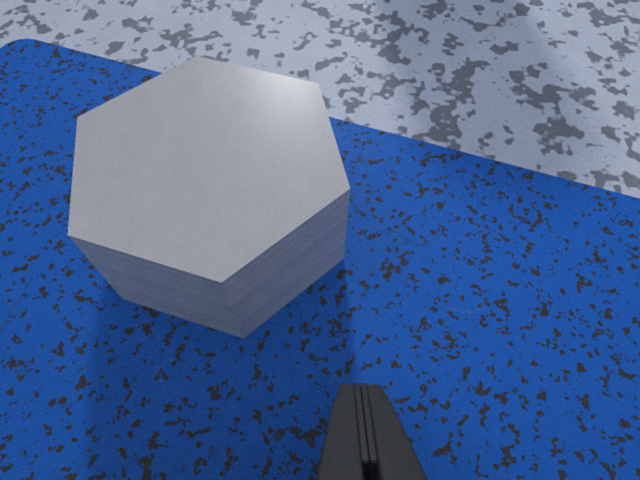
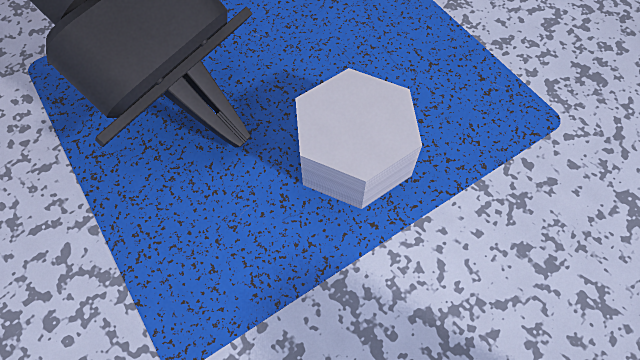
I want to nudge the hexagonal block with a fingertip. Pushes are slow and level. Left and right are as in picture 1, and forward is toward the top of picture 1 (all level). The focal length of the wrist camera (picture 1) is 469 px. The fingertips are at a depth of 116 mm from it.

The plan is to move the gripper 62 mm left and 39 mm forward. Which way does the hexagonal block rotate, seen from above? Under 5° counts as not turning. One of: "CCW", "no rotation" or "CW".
CW

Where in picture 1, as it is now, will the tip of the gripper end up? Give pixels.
(140, 257)

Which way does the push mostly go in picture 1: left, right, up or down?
left

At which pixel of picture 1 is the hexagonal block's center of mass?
(219, 192)

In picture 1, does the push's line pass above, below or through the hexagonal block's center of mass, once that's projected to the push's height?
Below it

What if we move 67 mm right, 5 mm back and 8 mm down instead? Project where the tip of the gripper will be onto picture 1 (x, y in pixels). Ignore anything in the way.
(618, 422)

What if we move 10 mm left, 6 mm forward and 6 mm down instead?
(318, 376)
